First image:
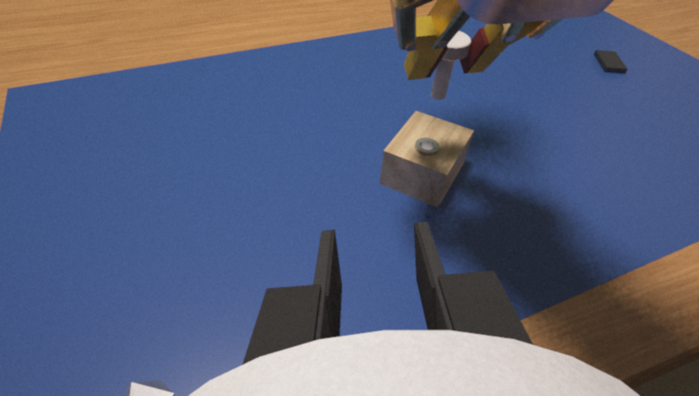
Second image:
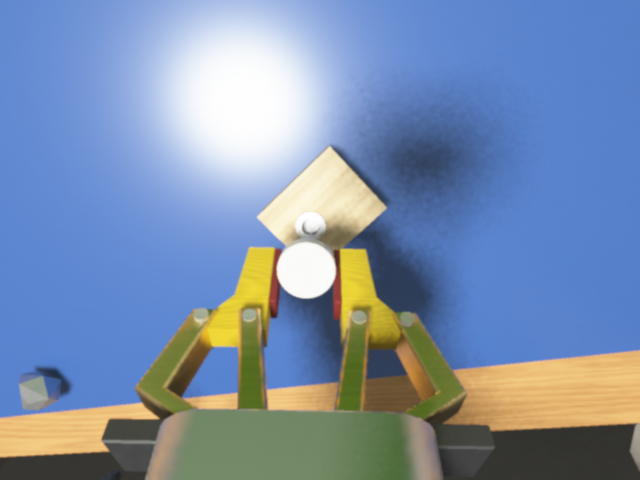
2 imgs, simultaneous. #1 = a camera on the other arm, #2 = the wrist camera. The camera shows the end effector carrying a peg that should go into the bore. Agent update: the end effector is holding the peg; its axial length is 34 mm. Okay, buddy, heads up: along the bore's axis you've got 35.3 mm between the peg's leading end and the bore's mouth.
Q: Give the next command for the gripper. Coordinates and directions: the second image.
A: It's lined up and straight, so guide it straight in.
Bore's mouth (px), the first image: (427, 145)
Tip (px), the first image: (438, 95)
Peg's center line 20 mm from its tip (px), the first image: (445, 62)
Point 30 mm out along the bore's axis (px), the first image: (436, 103)
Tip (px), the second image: (308, 245)
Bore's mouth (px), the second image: (310, 226)
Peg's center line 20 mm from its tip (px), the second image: (307, 259)
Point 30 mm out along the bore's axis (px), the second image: (309, 242)
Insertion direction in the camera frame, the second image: [0.00, -0.25, 0.97]
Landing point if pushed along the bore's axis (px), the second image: (310, 227)
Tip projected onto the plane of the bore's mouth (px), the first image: (427, 145)
